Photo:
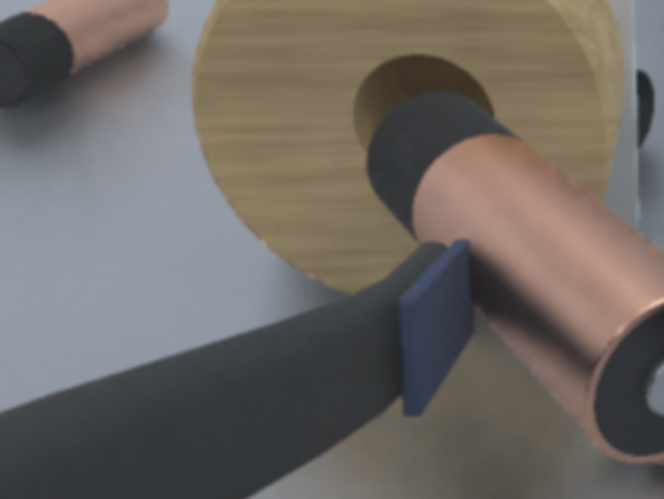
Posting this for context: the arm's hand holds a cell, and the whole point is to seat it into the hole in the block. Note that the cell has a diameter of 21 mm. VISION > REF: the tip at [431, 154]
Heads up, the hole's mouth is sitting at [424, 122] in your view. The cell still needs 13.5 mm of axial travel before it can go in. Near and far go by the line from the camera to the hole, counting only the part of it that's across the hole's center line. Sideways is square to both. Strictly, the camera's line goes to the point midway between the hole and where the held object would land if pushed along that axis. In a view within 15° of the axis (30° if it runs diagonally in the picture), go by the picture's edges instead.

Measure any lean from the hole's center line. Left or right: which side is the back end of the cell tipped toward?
Right

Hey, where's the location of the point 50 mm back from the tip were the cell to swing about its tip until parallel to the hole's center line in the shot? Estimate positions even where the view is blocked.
[339, 328]

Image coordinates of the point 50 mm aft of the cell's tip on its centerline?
[583, 298]

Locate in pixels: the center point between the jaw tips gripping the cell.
[600, 285]

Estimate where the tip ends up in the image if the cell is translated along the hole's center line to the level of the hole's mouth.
[449, 122]
